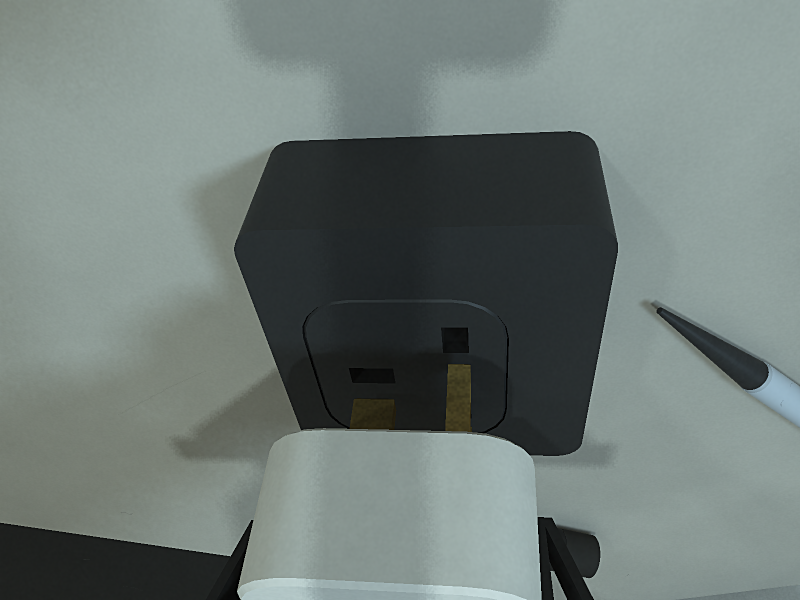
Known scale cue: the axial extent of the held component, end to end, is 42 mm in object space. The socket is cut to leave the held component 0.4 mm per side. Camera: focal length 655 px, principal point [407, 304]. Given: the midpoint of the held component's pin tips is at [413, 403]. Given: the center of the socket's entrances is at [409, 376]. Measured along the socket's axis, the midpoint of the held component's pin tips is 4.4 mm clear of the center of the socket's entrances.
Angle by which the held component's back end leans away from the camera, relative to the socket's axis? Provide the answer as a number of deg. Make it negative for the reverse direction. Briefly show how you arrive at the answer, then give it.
Leading end at [413, 403]
30 mm back along its center line: [400, 556]
If it were straight, that would be at [399, 552]
The difference has a component of 4.1 px away from the camera
At about 2.42 px/mm, that's 4.1 / 2.42 = 1.7 mm
Its back end leans asin(1.7 / 30) = 3° that way, so its leading end points toward the camera
=> 3

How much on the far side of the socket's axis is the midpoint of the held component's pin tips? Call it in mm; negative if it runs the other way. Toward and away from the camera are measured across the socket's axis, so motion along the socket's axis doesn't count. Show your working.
Leading end at [413, 403], socket at [409, 376]
Gap along the axis ≈ 4.4 mm
Pushed straight in, it lands at [414, 385]
Its miss has a component of 8.4 px away from the camera
Scale that way ≈ 2.99 px/mm
Offset = 8.4 / 2.99 = 2.8 mm
=> 2.8

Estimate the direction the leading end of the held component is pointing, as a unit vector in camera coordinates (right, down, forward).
[0.08, -0.76, 0.64]

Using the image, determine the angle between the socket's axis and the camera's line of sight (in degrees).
53

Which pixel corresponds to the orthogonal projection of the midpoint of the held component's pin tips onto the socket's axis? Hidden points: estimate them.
[407, 394]
